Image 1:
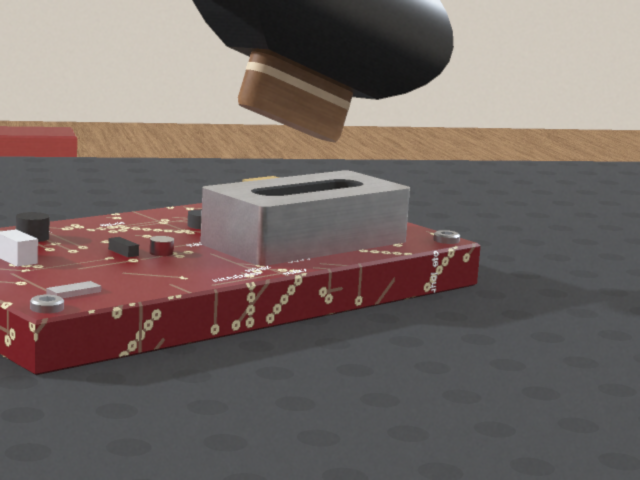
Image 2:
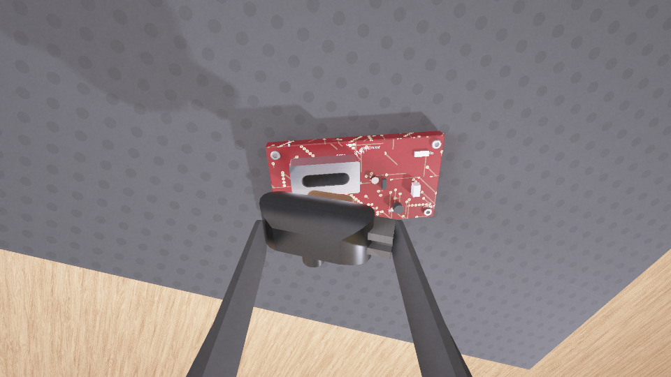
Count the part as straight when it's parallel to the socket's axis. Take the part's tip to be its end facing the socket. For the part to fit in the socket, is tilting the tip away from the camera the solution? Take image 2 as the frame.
Yes
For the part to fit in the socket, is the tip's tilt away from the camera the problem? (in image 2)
No
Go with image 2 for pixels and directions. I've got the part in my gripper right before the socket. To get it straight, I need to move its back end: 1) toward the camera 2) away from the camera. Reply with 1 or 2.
1
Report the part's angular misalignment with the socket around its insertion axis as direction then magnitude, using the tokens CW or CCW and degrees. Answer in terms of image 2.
CW 2.3
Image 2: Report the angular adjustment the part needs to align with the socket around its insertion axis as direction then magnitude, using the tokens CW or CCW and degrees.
CCW 2.3
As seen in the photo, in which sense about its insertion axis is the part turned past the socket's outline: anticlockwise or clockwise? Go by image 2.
clockwise
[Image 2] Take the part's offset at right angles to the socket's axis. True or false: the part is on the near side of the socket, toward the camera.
False
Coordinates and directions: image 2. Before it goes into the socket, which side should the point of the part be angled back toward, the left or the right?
It should be angled back toward the left.
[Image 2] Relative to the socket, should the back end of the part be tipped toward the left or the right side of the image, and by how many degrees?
Toward the right side, 21.3 degrees
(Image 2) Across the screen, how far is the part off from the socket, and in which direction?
2.0 mm to the right
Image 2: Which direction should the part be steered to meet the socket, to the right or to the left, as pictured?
It should be steered to the left.
